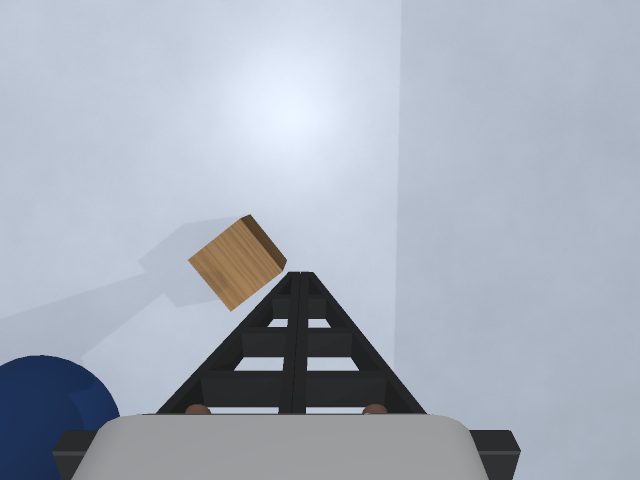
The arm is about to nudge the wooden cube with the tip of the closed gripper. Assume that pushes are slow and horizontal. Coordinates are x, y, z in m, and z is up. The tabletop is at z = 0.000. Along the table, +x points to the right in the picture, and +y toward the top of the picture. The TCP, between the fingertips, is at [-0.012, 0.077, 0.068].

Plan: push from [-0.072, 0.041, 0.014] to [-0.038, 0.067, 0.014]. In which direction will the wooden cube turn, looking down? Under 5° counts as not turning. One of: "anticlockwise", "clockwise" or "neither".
anticlockwise
